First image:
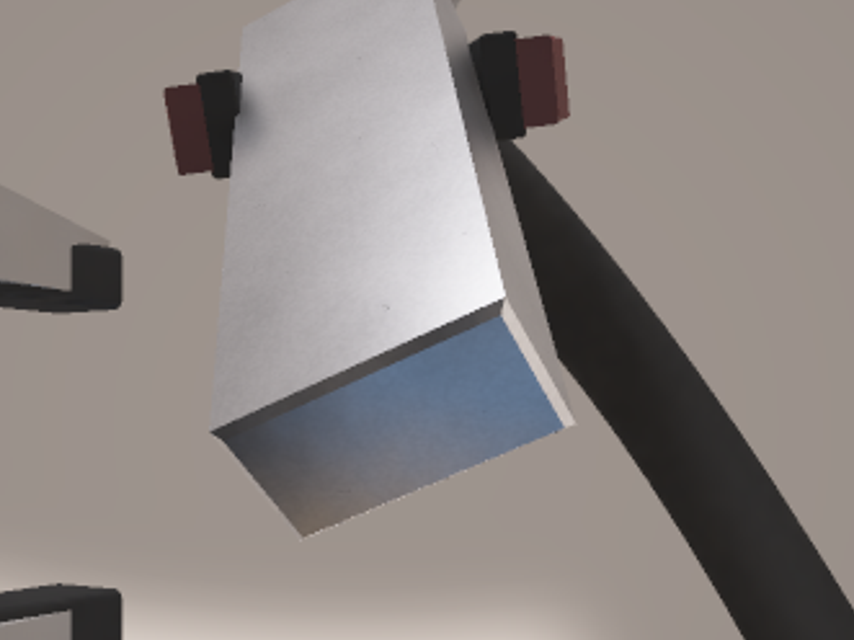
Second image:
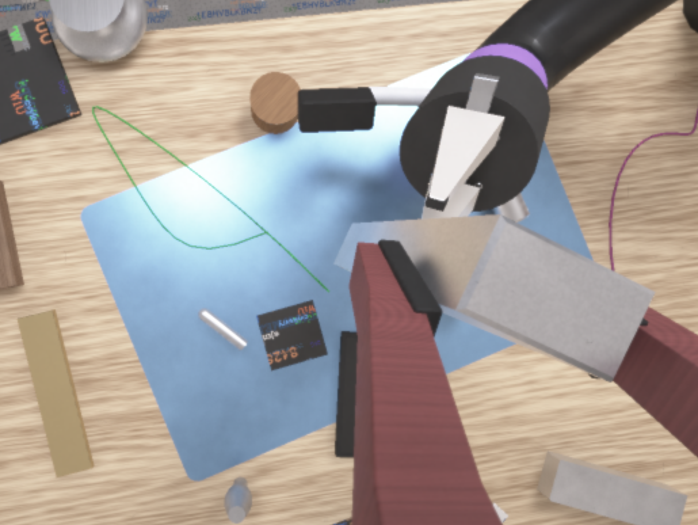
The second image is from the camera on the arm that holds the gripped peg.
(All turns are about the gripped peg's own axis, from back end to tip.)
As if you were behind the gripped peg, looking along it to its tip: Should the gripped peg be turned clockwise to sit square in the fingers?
no
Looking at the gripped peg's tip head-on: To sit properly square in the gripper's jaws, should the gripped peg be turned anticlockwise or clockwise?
clockwise
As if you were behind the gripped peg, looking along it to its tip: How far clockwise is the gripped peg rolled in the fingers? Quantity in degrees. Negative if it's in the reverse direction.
+21
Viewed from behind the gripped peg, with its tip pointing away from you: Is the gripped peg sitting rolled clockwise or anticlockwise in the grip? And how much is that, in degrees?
clockwise, 21 degrees
